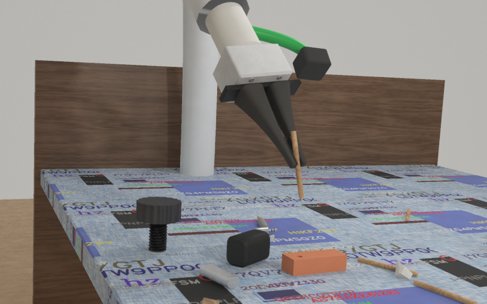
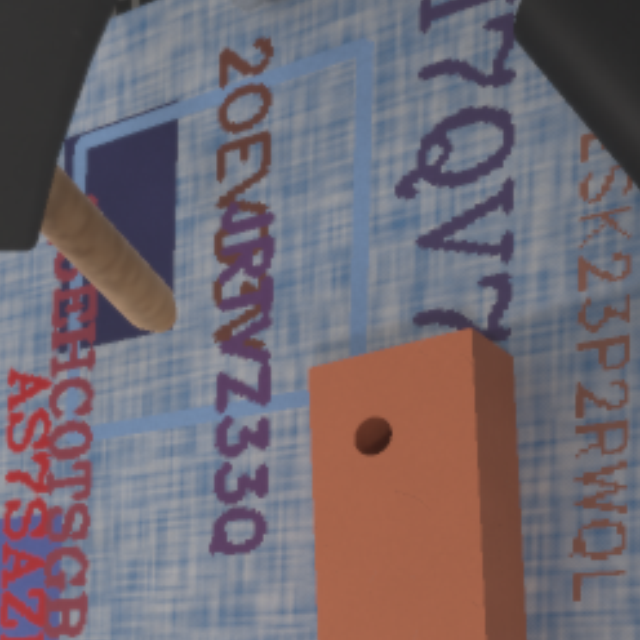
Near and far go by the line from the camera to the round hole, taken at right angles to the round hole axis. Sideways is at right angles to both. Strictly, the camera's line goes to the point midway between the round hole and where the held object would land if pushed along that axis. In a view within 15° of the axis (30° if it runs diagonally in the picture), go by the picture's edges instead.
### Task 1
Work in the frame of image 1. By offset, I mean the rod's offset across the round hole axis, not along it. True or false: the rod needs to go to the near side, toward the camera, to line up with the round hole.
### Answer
True
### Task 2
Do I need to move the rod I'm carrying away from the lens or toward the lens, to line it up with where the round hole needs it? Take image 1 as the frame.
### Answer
I need to move it toward the lens.
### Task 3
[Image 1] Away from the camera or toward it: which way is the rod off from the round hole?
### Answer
away
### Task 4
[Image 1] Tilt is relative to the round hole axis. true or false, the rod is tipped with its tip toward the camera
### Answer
true
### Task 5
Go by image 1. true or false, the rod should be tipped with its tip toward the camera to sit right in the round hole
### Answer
false
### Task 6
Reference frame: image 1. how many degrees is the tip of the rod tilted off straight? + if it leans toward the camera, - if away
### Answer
+4°
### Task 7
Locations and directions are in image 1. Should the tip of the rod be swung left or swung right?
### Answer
It should be swung left.
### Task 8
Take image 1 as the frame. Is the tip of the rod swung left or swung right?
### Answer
It's swung right.
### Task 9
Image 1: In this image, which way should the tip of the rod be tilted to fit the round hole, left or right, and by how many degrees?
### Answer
Left, 11 degrees
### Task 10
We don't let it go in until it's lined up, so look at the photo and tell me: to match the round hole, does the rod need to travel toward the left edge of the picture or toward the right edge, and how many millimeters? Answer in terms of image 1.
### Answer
Toward the right edge, 1.7 mm
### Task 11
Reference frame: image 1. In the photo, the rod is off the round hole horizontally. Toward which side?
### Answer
The left side
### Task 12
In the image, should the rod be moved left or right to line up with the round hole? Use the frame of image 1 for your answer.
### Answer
Right
